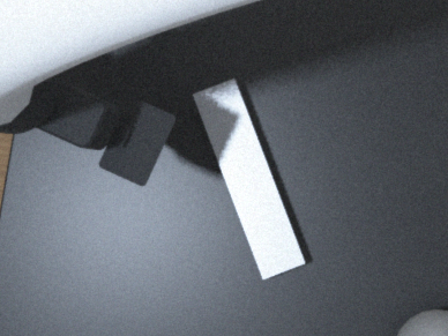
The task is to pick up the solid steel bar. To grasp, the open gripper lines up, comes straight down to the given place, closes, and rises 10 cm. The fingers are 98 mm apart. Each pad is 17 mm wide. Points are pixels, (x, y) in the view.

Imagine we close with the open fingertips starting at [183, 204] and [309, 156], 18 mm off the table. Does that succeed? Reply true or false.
true
